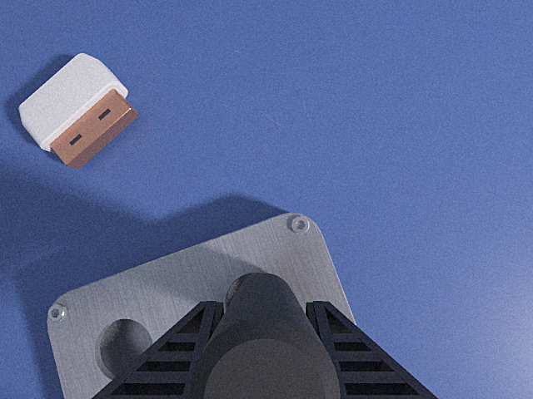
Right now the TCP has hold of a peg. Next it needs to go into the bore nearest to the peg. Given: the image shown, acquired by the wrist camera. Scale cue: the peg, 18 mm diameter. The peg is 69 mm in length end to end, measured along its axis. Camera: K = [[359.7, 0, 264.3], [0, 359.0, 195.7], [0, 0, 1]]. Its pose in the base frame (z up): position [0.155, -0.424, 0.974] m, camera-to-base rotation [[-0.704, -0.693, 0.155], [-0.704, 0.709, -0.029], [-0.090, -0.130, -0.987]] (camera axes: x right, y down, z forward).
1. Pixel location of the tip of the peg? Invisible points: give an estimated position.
(264, 302)
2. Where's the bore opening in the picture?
(255, 303)
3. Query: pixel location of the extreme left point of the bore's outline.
(225, 303)
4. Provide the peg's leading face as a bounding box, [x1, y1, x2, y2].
[241, 279, 287, 326]
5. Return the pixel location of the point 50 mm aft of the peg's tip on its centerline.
(264, 351)
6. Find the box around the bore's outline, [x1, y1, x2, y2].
[225, 272, 286, 336]
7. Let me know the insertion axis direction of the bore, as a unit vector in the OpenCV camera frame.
[0.09, 0.13, 0.99]
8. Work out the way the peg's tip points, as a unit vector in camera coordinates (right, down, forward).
[0.00, 0.13, 0.99]
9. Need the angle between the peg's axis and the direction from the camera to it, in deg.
9°
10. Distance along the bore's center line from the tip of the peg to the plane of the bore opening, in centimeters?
Hard to tell from nearly end-on: about 0.00 to 0.80 cm. A look from the side would help.
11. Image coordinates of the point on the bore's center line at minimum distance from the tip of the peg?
(254, 305)
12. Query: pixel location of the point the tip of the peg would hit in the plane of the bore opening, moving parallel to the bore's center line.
(265, 300)
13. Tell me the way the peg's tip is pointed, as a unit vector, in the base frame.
[0.06, 0.06, -1.00]
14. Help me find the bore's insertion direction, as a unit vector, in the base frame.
[0.00, 0.00, -1.00]
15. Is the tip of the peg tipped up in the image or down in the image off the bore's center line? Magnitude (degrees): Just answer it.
0°
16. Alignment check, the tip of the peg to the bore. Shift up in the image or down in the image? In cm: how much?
down, 0.11 cm
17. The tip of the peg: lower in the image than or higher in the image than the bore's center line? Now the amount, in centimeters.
higher, 0.11 cm
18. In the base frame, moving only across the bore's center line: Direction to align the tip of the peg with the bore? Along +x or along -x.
+x
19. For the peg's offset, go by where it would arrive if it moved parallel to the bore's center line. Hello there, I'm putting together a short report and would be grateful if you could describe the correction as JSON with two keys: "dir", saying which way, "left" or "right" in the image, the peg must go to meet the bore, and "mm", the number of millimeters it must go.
{"dir": "left", "mm": 3.2}
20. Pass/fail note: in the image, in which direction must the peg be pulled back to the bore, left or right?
Left
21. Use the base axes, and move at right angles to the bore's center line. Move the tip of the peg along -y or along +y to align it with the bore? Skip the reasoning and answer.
+y
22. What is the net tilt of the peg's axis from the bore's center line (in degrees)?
5°
